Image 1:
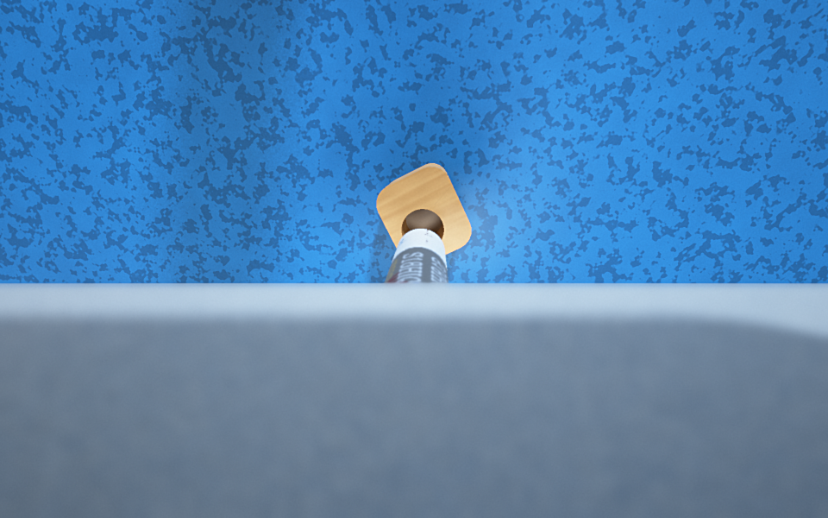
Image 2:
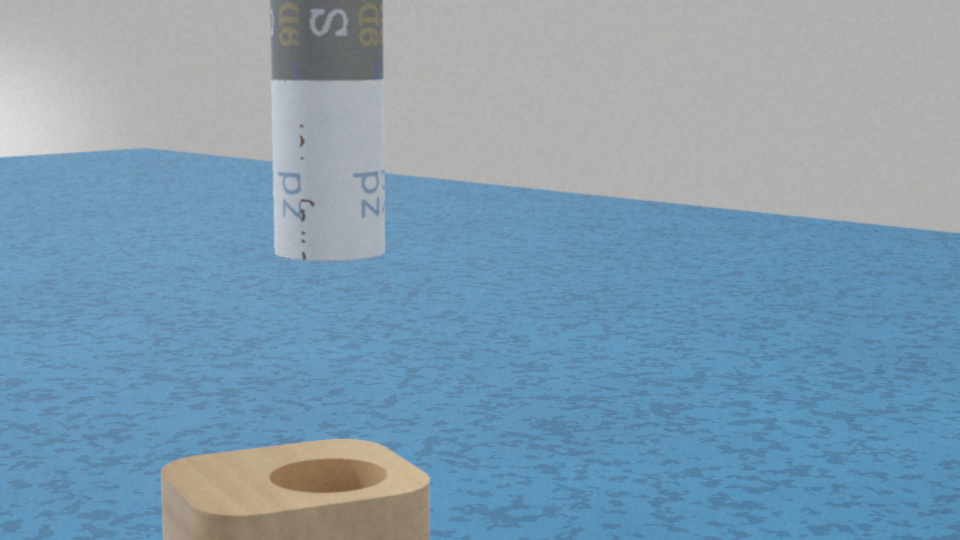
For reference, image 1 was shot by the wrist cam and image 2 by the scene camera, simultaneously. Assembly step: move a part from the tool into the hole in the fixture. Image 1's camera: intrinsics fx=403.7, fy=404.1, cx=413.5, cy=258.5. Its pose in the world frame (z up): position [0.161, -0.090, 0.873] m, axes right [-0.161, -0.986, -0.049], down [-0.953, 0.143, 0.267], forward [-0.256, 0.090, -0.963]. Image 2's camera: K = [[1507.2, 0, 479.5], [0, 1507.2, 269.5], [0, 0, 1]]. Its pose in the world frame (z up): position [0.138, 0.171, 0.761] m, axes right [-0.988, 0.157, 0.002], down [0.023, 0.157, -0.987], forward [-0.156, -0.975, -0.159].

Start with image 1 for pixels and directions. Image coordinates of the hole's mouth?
(422, 230)

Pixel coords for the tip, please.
(420, 252)

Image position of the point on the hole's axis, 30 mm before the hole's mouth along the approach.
(420, 245)

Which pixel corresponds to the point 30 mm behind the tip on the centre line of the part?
(418, 276)

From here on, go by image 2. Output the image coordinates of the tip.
(330, 254)

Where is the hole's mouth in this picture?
(328, 475)

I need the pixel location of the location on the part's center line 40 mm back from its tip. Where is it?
(326, 11)

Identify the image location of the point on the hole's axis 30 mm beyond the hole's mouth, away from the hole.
(326, 302)

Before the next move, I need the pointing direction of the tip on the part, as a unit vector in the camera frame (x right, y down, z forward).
[0.00, 0.99, 0.15]

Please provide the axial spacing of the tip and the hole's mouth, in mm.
38.1 mm

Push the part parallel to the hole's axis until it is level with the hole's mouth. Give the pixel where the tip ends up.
(333, 474)

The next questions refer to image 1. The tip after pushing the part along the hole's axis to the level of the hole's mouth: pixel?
(423, 231)

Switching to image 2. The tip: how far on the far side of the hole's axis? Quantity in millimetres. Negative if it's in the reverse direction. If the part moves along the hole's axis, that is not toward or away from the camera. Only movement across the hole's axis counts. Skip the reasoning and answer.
+0.3
